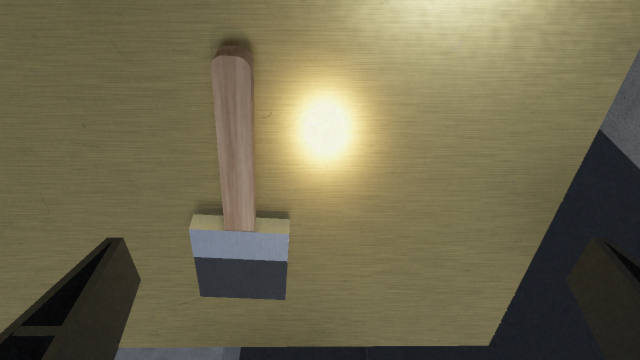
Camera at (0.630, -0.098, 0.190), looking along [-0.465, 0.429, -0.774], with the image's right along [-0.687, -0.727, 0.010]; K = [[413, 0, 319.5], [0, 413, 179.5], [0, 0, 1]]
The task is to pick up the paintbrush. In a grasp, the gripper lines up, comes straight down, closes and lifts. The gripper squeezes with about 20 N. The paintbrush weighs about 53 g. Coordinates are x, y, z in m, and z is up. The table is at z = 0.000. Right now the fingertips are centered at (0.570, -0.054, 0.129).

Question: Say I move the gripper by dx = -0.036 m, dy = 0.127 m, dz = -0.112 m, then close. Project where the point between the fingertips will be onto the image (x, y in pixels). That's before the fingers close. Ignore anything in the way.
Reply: (221, 239)

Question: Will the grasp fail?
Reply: Yes
